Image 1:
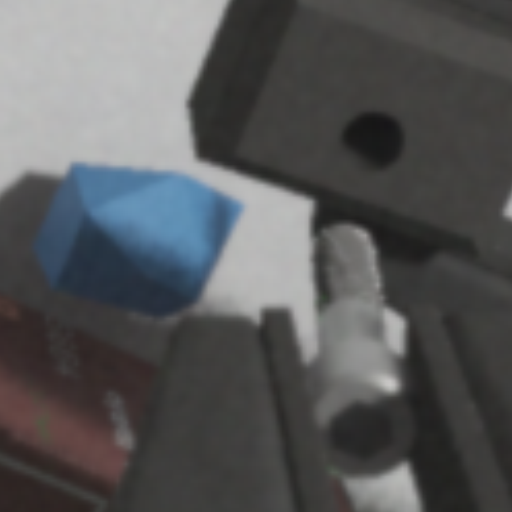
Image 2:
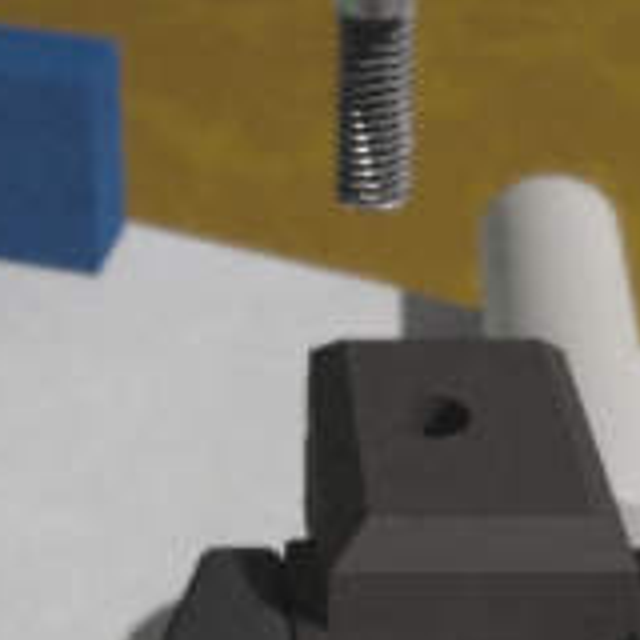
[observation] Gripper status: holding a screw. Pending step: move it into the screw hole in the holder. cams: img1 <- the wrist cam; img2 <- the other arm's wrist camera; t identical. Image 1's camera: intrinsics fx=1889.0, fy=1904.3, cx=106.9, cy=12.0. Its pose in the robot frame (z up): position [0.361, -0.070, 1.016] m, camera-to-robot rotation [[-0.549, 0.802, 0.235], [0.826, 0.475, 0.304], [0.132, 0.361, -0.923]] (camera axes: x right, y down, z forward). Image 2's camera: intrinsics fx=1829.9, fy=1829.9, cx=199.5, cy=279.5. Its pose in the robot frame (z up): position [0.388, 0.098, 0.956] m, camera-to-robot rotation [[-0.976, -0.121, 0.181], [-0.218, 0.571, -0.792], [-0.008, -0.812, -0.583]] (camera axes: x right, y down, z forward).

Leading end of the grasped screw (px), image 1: (342, 253)
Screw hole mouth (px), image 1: (372, 141)
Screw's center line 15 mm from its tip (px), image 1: (352, 345)
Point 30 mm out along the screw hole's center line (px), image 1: (436, 307)
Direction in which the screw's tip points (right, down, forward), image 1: [0.07, -0.30, 0.95]
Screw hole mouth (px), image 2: (431, 415)
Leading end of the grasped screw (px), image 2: (371, 197)
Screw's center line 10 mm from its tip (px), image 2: (374, 49)
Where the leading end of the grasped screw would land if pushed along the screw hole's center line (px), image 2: (362, 391)
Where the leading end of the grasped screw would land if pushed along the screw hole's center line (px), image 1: (319, 176)
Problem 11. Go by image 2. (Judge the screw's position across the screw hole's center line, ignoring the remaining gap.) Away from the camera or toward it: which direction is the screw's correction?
Toward the camera.
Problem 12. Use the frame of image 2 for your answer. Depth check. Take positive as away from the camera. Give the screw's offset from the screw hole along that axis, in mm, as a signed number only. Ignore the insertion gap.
+2.4
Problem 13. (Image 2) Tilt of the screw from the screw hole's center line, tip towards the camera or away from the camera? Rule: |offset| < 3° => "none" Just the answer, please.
Towards
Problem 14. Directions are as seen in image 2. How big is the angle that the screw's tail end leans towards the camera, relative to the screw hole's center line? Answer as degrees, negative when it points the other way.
-5
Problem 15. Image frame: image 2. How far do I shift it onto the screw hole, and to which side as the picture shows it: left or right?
4.8 mm to the right
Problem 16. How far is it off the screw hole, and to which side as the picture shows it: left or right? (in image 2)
4.8 mm to the left
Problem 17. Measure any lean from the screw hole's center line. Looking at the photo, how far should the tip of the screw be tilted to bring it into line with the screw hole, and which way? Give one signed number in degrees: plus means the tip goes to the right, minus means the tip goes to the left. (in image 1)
-4°
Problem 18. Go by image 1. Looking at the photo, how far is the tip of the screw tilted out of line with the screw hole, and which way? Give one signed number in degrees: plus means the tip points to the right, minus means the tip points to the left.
4°
